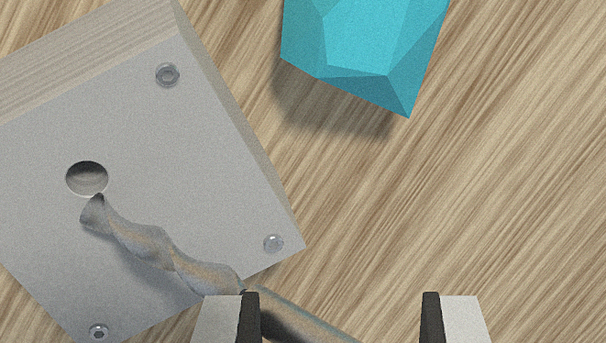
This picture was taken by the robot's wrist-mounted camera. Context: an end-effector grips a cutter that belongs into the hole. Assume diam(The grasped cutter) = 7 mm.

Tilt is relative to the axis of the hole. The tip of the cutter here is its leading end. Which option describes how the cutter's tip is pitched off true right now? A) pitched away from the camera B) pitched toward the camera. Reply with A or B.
A
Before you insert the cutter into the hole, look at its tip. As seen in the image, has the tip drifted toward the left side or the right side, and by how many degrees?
The left side, 33 degrees
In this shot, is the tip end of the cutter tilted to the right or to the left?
It's tilted to the left.
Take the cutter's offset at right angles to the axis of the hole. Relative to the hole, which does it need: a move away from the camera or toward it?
toward
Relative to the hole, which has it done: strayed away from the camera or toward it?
away
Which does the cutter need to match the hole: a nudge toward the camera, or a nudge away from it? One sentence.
It needs a nudge toward the camera.
